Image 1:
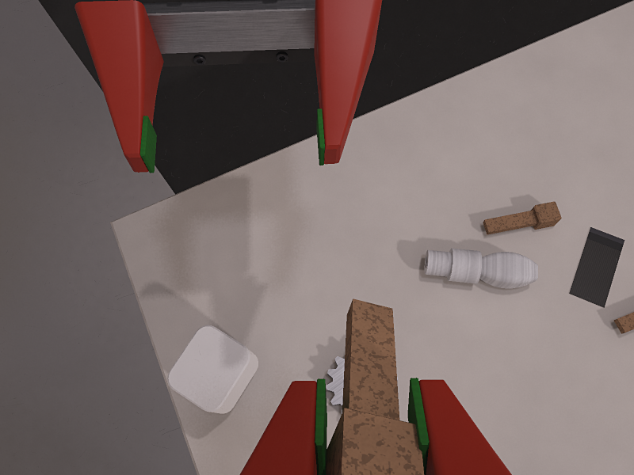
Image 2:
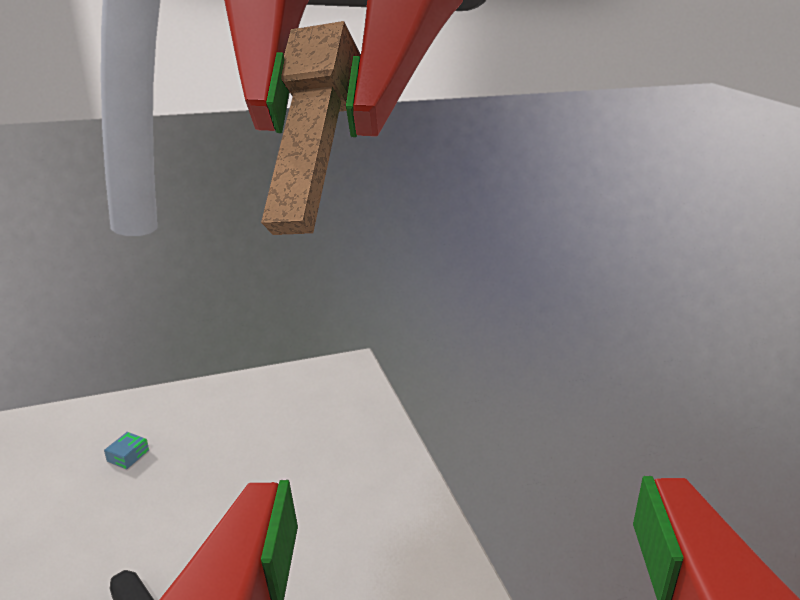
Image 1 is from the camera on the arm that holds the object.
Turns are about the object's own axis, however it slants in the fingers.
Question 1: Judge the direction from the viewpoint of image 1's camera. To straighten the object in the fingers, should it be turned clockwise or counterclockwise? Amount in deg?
Counterclockwise, 17°
